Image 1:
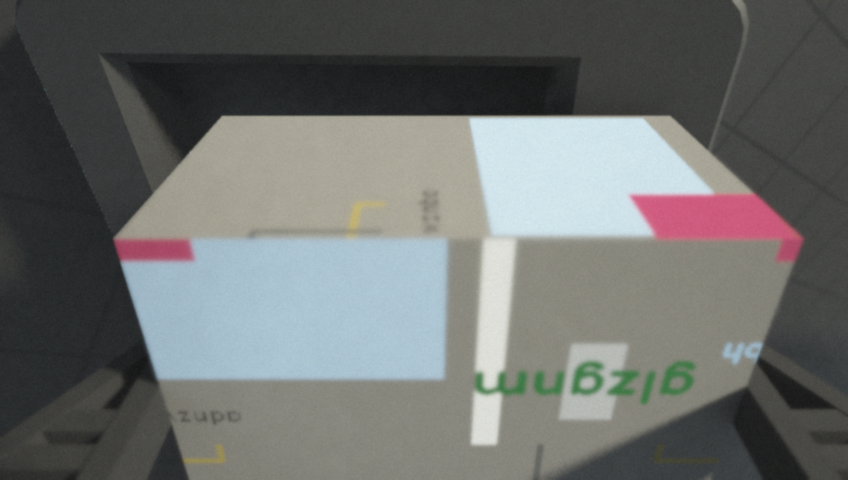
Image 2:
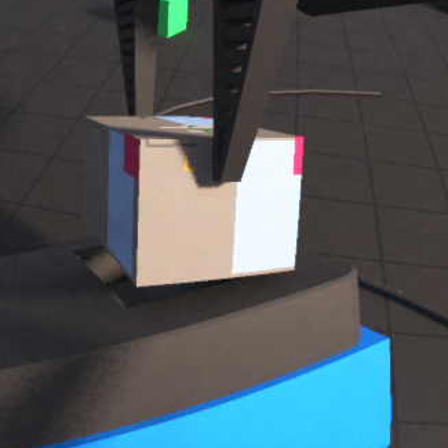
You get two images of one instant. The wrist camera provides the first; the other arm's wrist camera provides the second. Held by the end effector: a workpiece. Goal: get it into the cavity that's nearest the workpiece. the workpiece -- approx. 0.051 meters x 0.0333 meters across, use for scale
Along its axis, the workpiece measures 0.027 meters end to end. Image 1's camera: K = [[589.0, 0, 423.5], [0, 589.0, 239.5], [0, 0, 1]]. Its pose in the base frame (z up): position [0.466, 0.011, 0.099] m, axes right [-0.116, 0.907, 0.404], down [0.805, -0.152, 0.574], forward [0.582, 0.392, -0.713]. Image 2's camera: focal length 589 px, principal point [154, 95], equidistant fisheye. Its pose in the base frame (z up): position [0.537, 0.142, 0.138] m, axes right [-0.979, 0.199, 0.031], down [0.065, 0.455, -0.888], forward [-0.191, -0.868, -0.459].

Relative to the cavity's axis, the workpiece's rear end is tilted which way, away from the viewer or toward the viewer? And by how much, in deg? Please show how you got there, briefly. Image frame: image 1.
If it were straight, the workpiece would be seen about 40° from end-on
It's seen about 31° from end-on
Its rear end leans 40 - 31 = 9° toward the viewer, so its leading end points away from the viewer
Answer: toward, 9°
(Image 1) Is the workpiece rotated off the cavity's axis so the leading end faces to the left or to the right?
left
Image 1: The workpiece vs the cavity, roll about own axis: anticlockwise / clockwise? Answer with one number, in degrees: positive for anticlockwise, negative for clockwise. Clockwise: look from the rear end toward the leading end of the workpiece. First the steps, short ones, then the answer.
Across its leading end, its midline runs from [245, 241] to [642, 241]
Matched to the cavity, that would run from [245, 245] to [643, 237]
So it's rolled about 1° clockwise
Answer: -1
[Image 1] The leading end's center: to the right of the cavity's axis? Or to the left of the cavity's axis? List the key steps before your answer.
Leading end at [443, 241], cavity at [349, 194]
Gap along the axis ≈ 7.2 mm
Pushed straight in, it lands at [447, 208]
Its miss has a component of 98.6 px to the right
Scale that way ≈ 7.29 px/mm
Offset = 98.6 / 7.29 = 13.5 mm
Answer: right
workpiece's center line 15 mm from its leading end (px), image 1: [447, 314]
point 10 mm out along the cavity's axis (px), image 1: [334, 240]
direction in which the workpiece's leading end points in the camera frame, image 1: [0.00, -0.51, 0.86]
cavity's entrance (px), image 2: [167, 257]
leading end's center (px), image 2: [174, 242]
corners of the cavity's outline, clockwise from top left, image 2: [79, 251], [191, 226], [280, 263], [131, 303]
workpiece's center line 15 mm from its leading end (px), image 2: [177, 179]
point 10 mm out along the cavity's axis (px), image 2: [161, 220]
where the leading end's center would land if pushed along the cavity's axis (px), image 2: [179, 271]
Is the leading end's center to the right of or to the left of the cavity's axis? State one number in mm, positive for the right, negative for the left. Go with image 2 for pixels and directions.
2.4
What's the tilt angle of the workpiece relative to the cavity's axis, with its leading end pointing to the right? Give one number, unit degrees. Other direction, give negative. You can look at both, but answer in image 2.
-10
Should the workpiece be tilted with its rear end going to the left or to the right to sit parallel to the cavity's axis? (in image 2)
left
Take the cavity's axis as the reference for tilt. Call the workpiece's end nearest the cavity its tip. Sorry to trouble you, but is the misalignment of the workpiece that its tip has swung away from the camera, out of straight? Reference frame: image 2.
Yes
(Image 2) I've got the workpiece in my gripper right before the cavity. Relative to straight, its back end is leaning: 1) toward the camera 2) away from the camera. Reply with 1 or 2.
1
